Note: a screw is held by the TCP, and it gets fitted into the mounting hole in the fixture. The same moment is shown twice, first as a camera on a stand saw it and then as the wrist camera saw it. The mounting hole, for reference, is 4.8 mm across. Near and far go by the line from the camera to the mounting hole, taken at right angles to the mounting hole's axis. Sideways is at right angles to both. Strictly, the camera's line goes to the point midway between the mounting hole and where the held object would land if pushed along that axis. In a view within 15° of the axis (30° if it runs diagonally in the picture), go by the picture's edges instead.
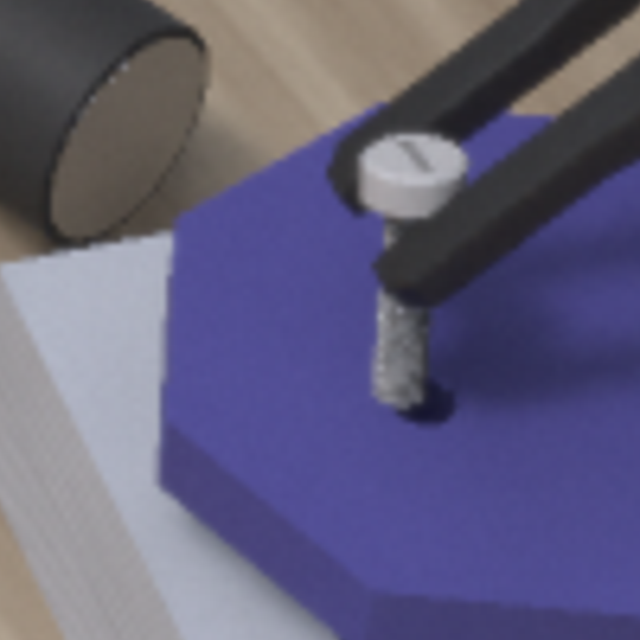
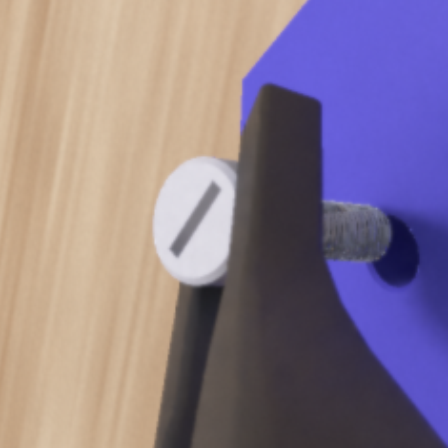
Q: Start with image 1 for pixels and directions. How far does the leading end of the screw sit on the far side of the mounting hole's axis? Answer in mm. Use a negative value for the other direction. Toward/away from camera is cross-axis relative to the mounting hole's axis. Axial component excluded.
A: -1
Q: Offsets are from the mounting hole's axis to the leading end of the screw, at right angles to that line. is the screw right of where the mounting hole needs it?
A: no
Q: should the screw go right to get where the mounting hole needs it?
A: yes
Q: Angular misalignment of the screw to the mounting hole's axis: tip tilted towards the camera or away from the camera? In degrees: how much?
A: towards, 14°
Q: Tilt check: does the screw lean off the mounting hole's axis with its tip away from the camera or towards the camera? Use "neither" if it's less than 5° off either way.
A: towards
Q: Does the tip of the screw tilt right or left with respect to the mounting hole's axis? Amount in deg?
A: right, 6°
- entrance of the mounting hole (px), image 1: (424, 399)
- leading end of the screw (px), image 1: (399, 393)
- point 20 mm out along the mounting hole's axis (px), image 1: (465, 197)
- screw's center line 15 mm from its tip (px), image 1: (412, 210)
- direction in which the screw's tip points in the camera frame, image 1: [0.02, 0.81, 0.58]
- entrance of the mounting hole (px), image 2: (391, 253)
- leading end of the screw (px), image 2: (369, 233)
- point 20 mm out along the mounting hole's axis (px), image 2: (172, 313)
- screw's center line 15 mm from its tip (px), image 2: (239, 223)
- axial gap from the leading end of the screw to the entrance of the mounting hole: 1 mm
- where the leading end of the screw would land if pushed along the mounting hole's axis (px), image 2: (375, 232)
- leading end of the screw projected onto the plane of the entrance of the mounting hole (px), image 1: (398, 399)
